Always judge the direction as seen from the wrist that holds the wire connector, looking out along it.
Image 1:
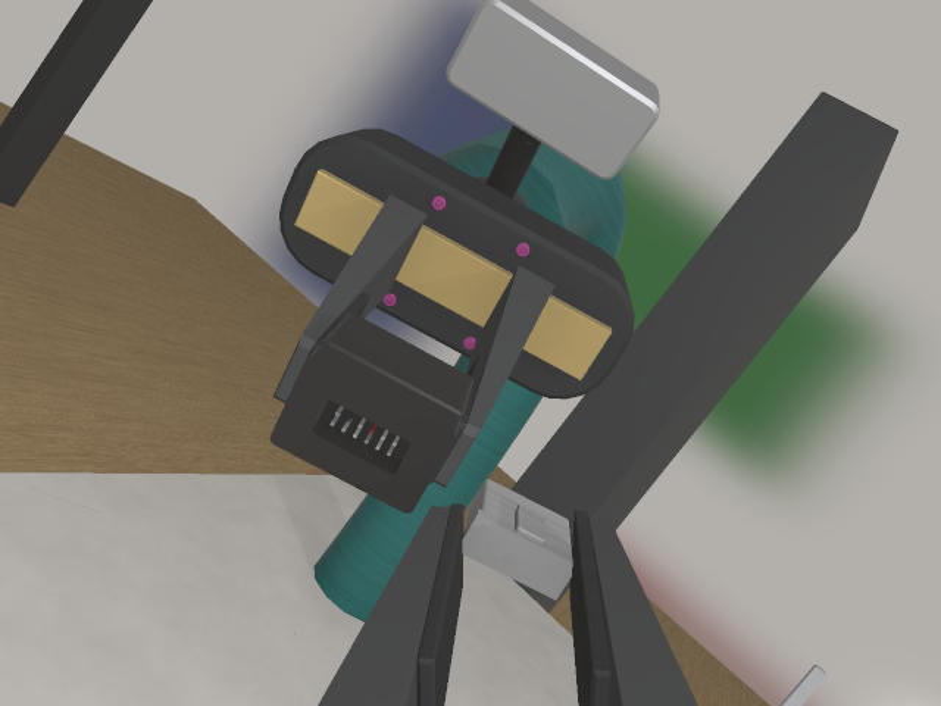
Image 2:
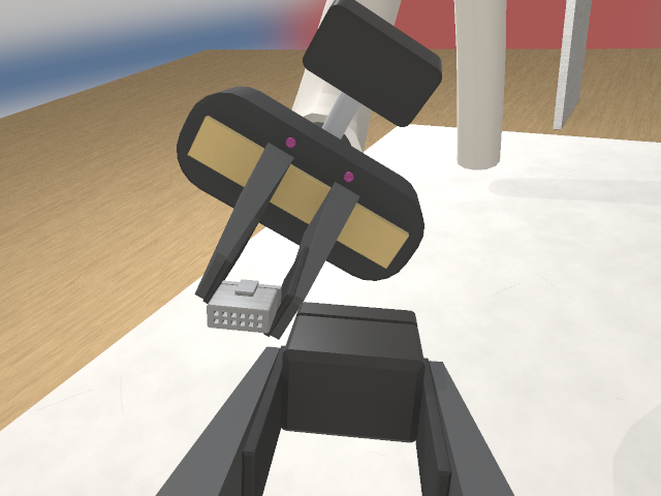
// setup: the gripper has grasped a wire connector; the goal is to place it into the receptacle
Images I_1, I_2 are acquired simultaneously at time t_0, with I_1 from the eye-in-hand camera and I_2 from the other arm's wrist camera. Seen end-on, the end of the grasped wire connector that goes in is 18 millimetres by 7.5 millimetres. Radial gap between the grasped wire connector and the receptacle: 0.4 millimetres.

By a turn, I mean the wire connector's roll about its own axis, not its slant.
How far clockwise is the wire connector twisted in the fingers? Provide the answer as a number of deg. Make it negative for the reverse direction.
+26
